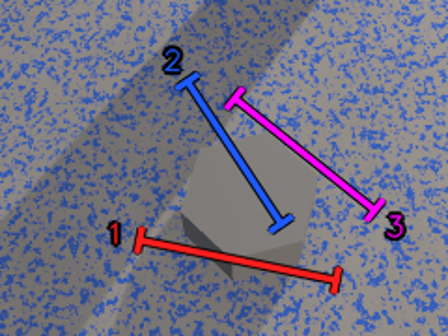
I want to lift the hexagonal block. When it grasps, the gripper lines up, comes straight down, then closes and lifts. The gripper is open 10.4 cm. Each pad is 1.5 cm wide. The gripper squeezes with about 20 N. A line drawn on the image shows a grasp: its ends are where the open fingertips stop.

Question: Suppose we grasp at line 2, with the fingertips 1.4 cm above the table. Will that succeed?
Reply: No.
